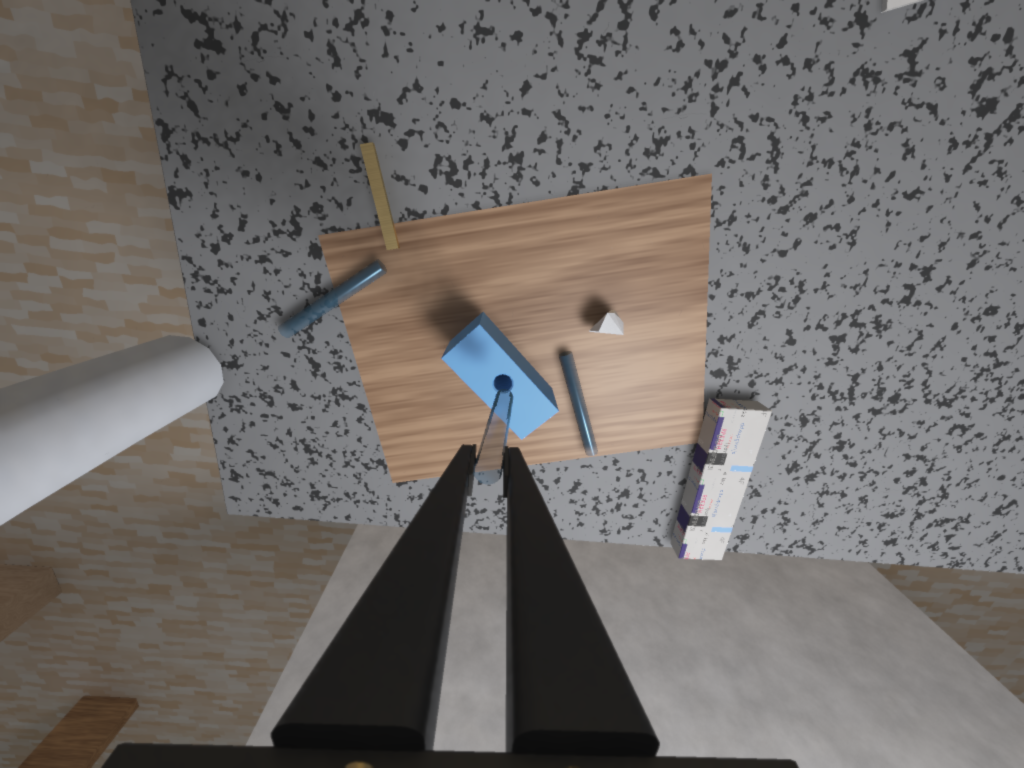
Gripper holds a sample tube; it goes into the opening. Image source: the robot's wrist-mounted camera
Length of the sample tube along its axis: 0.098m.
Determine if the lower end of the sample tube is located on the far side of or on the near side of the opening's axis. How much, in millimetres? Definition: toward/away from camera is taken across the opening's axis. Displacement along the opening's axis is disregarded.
6 mm to the near side

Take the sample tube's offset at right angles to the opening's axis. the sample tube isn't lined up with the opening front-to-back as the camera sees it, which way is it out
forward, toward the camera

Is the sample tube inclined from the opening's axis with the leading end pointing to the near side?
no

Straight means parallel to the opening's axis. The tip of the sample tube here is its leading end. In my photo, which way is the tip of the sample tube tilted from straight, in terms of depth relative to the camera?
Away from the camera

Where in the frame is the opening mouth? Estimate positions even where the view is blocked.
(502, 383)

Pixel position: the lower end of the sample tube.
(504, 397)

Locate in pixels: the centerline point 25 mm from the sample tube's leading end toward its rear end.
(501, 410)

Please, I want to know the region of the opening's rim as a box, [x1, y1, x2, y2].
[493, 374, 512, 392]

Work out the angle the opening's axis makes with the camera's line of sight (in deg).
21

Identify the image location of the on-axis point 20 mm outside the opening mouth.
(502, 394)

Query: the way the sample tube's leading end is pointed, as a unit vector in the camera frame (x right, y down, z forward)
[0.05, -0.27, 0.96]

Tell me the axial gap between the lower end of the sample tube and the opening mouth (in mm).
40

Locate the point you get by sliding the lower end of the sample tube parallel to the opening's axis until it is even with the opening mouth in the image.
(504, 375)

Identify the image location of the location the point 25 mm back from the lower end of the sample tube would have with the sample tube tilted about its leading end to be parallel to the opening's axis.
(504, 414)
